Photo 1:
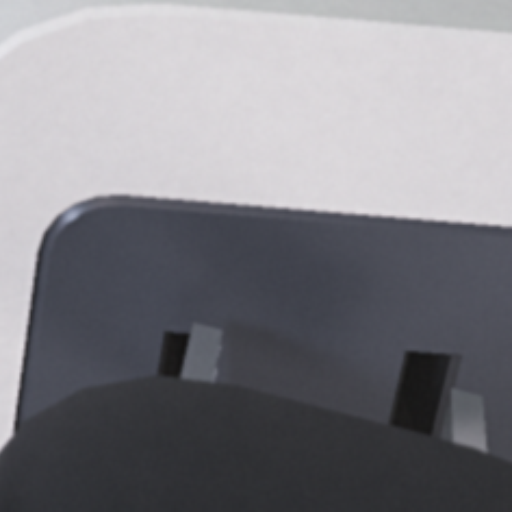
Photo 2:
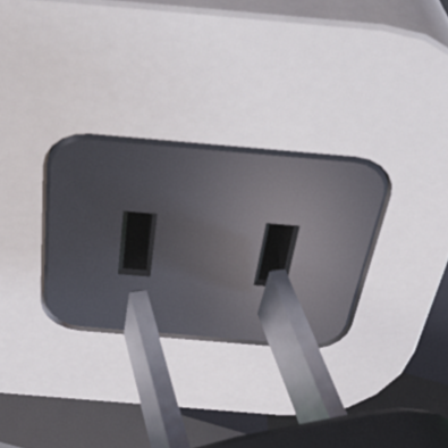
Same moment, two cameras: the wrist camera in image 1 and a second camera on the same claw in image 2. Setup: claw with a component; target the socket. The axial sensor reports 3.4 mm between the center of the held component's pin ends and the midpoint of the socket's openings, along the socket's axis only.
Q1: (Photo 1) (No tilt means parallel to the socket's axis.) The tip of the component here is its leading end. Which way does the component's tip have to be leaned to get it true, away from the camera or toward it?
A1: Toward

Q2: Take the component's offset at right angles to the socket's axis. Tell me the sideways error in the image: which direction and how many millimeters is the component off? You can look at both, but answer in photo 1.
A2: Right, 1.1 mm

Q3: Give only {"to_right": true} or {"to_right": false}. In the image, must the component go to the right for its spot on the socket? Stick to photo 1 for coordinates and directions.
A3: {"to_right": false}

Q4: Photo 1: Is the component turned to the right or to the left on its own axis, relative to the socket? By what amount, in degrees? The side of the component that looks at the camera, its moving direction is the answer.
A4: 0°

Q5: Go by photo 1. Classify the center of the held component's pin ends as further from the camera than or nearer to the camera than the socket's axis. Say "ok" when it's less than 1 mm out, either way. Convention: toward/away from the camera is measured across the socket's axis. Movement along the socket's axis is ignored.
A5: Nearer

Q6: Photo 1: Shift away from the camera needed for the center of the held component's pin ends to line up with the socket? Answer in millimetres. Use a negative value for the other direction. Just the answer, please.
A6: 2.4

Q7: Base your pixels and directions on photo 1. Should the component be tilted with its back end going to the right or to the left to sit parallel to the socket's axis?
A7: Right

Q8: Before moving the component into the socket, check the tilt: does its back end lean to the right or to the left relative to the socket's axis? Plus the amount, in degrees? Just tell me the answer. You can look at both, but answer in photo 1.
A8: Left, 12°
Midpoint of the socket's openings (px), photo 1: (301, 402)
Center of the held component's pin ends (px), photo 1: (325, 409)
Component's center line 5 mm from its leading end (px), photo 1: (320, 470)
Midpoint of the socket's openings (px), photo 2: (206, 250)
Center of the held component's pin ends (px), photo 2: (203, 298)
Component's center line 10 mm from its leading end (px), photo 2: (237, 402)
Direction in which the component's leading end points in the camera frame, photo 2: [-0.24, -0.64, 0.73]
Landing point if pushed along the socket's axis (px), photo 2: (202, 271)
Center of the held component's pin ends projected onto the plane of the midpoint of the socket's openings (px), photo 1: (311, 362)

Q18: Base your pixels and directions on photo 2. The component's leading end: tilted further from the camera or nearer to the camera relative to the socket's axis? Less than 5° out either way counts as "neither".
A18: Nearer

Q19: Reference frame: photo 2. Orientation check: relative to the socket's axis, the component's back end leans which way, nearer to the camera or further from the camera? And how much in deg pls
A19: Further, 10°

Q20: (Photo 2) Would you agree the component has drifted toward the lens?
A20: No

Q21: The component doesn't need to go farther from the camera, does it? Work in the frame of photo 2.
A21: No, it doesn't.
